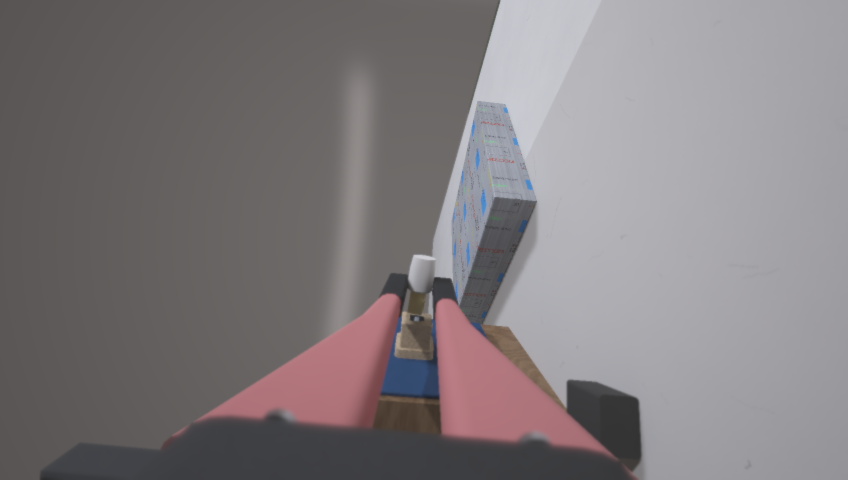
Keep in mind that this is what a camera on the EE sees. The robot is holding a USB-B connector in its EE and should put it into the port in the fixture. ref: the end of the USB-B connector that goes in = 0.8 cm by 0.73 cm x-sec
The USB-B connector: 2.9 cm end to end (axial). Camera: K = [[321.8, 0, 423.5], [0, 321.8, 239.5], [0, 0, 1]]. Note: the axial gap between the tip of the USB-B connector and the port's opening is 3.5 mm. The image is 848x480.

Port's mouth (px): [417, 318]
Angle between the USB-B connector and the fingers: 92°
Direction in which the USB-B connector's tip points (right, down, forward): [-0.16, 0.98, 0.11]
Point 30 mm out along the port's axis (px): [422, 262]
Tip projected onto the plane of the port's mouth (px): [414, 318]

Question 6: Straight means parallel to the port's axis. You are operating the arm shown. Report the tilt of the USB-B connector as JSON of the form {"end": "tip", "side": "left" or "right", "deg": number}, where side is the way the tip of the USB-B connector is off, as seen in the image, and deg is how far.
{"end": "tip", "side": "left", "deg": 4}

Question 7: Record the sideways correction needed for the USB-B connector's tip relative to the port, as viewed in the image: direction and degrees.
Right, 4°

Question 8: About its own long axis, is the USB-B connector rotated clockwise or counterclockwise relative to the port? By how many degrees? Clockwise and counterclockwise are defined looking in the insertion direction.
Hard to tell from this view: somewhere between 34° clockwise and 3° clockwise. I'd look again from closer, or from another side.

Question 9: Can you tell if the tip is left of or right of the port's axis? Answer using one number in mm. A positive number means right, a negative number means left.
-1
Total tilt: 4°
